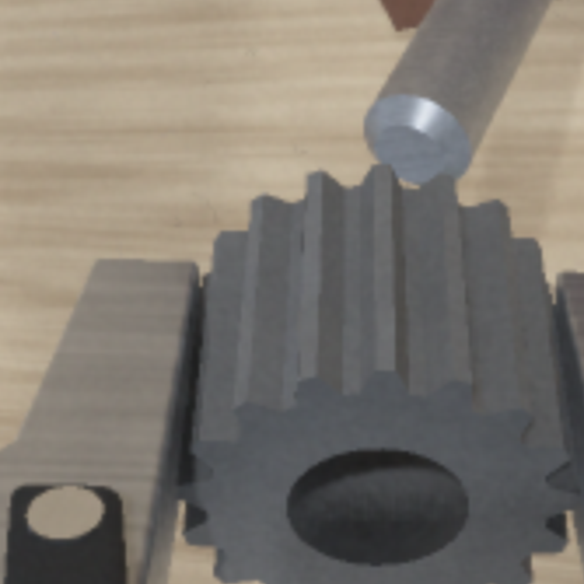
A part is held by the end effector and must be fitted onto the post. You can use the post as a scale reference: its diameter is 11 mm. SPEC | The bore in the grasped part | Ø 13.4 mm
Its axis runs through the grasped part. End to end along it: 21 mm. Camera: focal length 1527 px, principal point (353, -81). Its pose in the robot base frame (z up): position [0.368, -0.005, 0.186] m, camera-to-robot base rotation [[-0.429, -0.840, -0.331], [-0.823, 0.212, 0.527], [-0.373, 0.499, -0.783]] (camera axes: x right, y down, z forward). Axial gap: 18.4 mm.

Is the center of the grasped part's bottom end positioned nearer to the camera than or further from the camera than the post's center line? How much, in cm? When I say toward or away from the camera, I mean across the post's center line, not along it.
0.17 cm nearer
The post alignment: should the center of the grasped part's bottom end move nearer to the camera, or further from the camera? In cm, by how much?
0.17 cm further
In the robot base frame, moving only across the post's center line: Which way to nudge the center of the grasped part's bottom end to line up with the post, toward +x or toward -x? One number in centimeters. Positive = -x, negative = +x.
-0.12
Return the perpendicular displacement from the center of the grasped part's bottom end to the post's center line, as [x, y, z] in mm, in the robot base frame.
[1.2, 3.5, 0.0]
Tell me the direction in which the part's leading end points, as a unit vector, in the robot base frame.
[0.17, 0.33, -0.93]
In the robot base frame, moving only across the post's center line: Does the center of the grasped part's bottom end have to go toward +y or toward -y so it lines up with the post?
+y
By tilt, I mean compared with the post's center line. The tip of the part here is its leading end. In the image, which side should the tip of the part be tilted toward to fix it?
Right
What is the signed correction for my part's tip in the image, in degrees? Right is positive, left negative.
20°
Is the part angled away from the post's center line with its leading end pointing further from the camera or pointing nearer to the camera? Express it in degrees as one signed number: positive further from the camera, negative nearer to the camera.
8
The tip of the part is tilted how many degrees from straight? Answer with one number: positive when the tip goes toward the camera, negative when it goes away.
-8°
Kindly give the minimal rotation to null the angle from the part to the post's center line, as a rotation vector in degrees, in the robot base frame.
[-19, 10, 0]
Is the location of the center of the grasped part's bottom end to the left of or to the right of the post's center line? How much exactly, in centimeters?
0.33 cm right
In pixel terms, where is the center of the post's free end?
(409, 154)
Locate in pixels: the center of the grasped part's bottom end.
(375, 296)
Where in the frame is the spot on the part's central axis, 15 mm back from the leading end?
(377, 442)
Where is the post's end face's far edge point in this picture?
(397, 177)
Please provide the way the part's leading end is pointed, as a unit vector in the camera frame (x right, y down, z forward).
[0.00, -0.53, 0.85]
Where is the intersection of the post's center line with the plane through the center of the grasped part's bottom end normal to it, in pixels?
(335, 288)
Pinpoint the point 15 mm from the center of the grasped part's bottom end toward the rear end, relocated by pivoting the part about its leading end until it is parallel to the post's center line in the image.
(304, 431)
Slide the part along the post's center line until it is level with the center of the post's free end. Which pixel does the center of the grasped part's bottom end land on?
(446, 160)
